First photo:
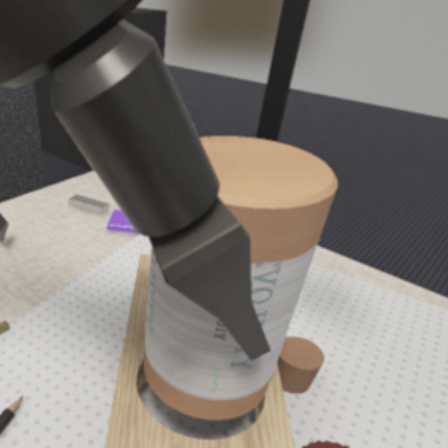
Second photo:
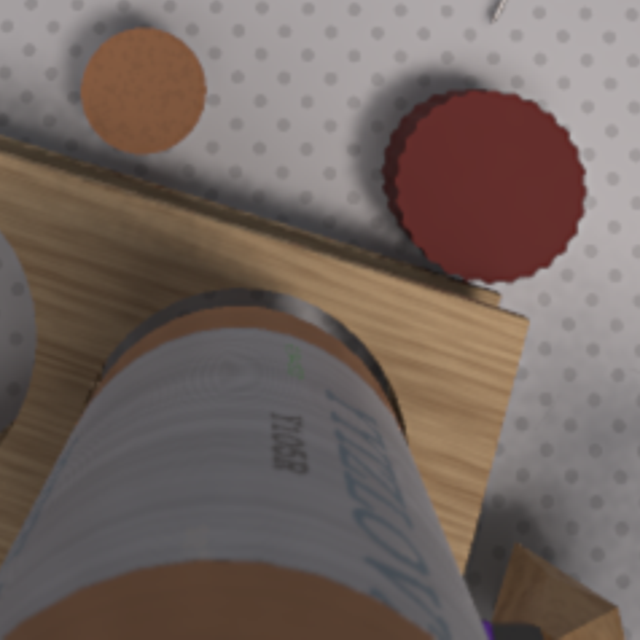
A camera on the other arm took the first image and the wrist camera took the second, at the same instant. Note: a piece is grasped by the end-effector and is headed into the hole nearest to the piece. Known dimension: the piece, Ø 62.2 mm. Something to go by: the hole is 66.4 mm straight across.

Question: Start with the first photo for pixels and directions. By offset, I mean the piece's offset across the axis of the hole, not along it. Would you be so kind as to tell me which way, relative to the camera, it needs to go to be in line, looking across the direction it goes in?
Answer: Toward the camera
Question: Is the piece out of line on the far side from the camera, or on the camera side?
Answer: On the far side from the camera, 0.9 mm.
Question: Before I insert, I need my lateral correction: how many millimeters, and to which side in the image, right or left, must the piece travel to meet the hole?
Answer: 1.3 mm, left
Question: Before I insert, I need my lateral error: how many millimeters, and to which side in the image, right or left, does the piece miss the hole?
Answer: 1.3 mm, right
